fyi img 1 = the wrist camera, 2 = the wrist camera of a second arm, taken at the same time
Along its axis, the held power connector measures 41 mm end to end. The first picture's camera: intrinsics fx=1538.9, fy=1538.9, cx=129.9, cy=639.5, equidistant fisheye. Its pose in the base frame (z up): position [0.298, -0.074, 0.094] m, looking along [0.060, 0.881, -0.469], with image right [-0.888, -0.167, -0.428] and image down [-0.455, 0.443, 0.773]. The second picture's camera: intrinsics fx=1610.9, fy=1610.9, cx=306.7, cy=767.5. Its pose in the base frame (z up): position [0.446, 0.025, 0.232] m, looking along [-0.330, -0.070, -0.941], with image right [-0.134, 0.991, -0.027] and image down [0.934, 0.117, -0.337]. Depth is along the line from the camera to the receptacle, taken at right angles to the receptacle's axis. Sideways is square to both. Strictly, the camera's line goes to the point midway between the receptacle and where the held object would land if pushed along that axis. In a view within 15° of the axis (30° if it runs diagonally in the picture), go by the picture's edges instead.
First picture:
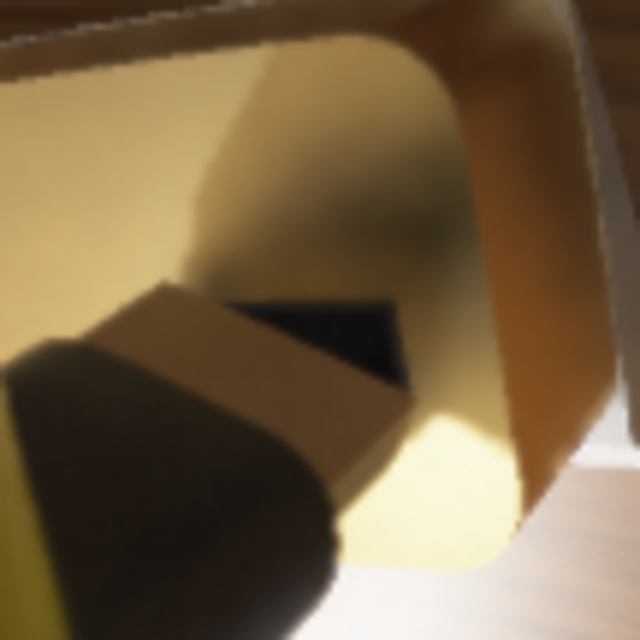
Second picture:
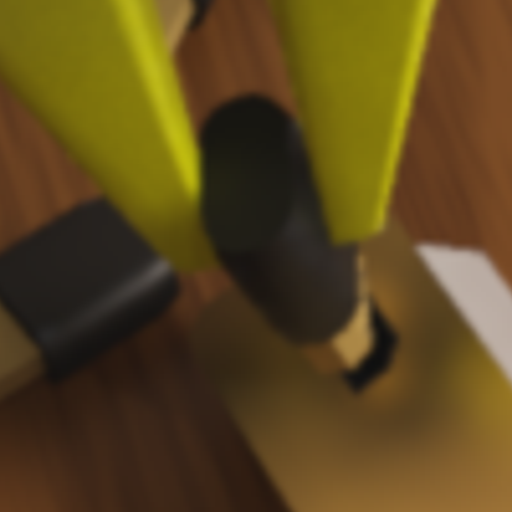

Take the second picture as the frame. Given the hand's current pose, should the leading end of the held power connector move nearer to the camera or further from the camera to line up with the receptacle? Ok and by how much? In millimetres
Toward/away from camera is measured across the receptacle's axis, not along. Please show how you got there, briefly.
The second picture: tip at (342, 309), receptacle at (347, 322)
The first picture: tip at (277, 385), receptacle at (264, 372)
Let g be the gap along the axis, d the offset away from the second picture's camera, and s the offset to the right in the second picture
s ≈ 0.5 mm
In the second picture it looks 2.0 mm out along the axis: 0.5 g + 0.87 d = 2.0
In the first picture it looks -0.1 mm out along the axis: 0.61 g - 0.67 d + 0.42 s = -0.1
Solving: g = 1.2 mm, d = 1.6 mm
Answer: Nearer, 1.6 mm

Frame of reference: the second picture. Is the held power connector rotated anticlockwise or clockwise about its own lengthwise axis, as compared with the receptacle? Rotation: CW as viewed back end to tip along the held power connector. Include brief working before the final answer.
Across its tip, its midline runs from (316, 315) to (367, 303)
Matched to the receptacle, that would run from (320, 325) to (364, 293)
So it's rolled about 27° clockwise
Answer: Clockwise

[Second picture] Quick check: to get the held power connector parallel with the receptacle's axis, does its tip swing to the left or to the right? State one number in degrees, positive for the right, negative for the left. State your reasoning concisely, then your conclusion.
Tip at (342, 309)
30 mm back along its center line: (273, 212)
If it were straight, that would be at (273, 212)
The difference has a component of 0.0 px to the left
At about 7.77 px/mm, that's 0.0 / 7.77 = 0.0 mm
Its back end leans asin(0.0 / 30) = 0° that way
Answer: 0
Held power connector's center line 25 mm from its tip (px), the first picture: (61, 567)
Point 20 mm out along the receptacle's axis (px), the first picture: (100, 506)
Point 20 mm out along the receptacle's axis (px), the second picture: (304, 261)
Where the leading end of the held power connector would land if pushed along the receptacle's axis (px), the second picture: (344, 313)
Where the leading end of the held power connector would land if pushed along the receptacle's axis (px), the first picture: (285, 378)
